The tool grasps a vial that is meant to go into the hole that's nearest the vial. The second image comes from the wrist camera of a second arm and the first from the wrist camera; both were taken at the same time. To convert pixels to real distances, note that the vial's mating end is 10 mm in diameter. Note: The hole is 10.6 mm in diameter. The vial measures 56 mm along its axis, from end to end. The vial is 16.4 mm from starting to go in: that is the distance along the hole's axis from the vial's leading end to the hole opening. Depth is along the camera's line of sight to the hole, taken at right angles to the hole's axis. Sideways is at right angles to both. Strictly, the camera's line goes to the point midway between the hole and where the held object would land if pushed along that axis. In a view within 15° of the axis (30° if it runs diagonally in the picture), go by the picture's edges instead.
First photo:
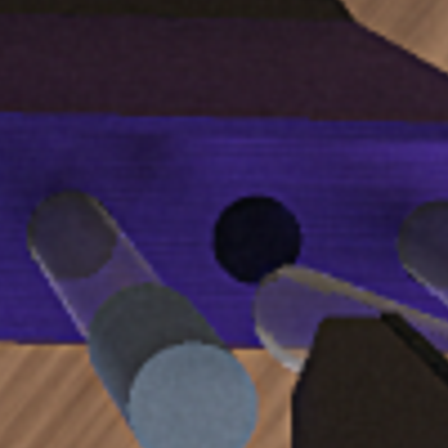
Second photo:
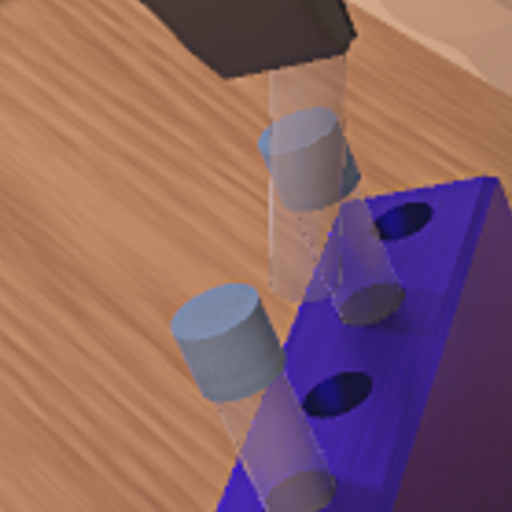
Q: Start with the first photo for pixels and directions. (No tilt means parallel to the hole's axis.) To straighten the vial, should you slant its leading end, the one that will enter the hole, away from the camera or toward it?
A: toward

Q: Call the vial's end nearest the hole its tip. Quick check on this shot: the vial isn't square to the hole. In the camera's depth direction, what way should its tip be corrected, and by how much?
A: Toward the camera, 20°

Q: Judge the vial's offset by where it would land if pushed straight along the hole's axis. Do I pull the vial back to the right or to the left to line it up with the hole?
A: right

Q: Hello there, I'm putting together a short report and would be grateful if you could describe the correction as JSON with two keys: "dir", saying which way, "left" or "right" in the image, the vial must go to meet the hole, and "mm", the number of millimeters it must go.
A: {"dir": "right", "mm": 2.5}

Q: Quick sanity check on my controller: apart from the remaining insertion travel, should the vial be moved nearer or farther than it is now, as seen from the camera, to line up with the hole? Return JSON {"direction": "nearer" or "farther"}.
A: {"direction": "farther"}
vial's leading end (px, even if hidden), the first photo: [301, 318]
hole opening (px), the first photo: [256, 240]
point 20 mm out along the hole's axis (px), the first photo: [357, 341]
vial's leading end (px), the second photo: [304, 286]
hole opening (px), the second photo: [337, 394]
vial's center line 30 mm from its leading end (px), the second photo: [308, 91]
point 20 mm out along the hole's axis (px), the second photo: [287, 282]
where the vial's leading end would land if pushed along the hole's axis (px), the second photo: [344, 378]
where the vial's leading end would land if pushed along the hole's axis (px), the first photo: [224, 237]

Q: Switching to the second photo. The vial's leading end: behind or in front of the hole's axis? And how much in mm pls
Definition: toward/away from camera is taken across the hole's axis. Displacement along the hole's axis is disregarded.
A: behind, 3.3 mm

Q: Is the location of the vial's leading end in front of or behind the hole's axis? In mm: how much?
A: behind, 3.3 mm
